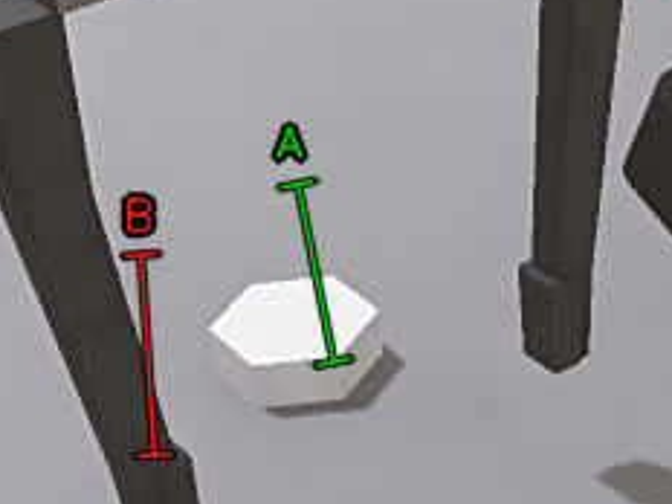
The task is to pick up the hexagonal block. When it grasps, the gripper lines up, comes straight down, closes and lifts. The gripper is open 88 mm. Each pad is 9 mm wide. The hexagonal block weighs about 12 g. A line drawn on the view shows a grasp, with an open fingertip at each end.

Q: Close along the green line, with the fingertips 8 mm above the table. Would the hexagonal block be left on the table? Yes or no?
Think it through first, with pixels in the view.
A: Open fingertips: [297, 184] and [333, 362]
Way in: a finger hits the hexagonal block at [310, 351].
Answer: Yes
